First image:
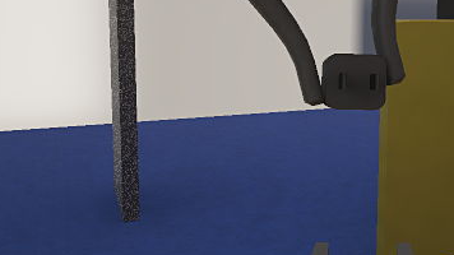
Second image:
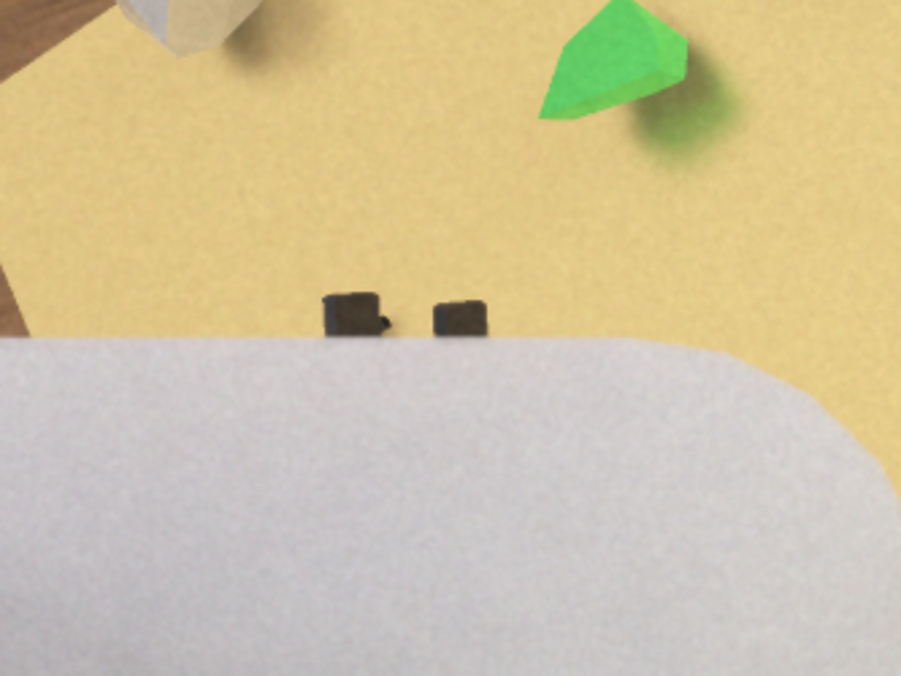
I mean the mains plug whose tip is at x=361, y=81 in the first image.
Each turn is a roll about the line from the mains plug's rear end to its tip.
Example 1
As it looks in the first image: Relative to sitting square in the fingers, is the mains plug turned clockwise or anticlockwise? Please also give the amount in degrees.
16° clockwise
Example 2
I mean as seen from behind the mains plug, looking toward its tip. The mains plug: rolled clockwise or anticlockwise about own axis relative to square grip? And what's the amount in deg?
16° anticlockwise
